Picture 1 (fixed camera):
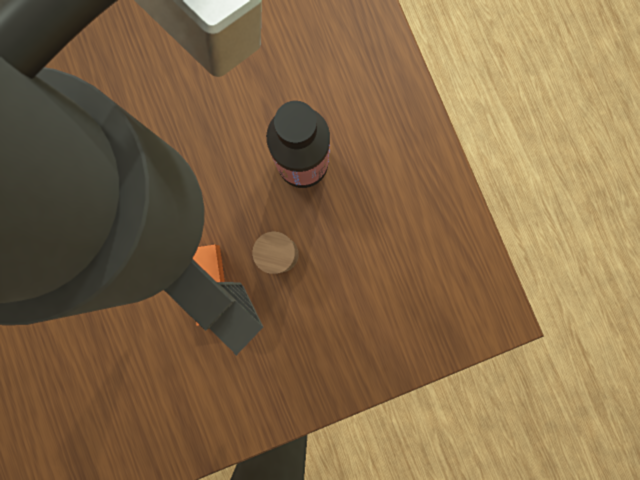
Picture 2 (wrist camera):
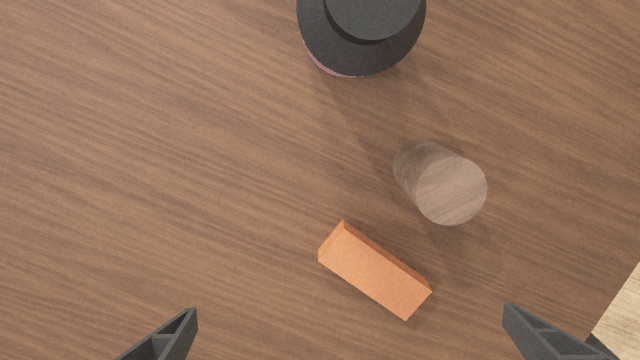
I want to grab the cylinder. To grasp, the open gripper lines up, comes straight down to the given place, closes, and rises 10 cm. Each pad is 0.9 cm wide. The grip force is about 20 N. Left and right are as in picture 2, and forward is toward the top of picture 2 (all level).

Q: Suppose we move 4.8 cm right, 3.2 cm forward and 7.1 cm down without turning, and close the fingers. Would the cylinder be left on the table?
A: No.

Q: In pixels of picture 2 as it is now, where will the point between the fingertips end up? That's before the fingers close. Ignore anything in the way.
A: [435, 177]

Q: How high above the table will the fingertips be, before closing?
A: 3.6 cm

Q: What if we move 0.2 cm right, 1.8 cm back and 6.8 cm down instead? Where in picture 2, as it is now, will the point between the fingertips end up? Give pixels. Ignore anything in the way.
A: [343, 272]

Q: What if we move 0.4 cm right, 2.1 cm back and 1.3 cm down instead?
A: [357, 345]
